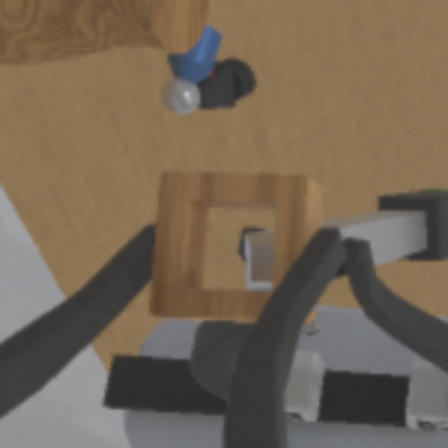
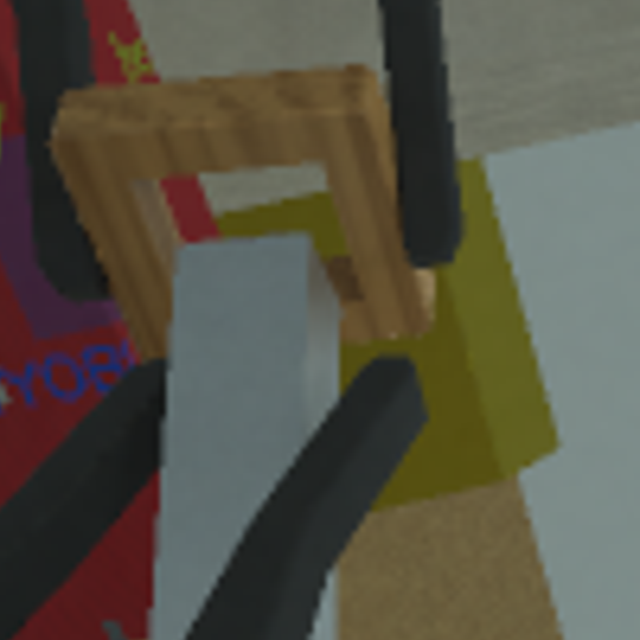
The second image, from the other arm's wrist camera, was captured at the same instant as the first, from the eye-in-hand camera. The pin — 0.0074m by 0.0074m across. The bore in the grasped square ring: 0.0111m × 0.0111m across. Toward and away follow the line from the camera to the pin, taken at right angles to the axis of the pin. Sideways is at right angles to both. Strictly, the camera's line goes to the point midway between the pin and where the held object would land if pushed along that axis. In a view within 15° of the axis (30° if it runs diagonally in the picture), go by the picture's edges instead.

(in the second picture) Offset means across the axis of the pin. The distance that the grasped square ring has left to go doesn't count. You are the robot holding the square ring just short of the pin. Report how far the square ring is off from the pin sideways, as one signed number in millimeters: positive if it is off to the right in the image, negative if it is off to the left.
-1 mm

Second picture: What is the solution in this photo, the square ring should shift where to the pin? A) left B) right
B

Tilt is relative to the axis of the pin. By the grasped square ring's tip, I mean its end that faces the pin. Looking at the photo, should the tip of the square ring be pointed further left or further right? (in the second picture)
It should be pointed further right.

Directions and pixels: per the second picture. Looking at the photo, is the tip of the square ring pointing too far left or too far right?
It's pointing too far left.

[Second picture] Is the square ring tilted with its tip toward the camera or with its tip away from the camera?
It's tilted 14° with its tip toward the camera.

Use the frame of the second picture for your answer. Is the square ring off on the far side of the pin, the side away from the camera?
Yes
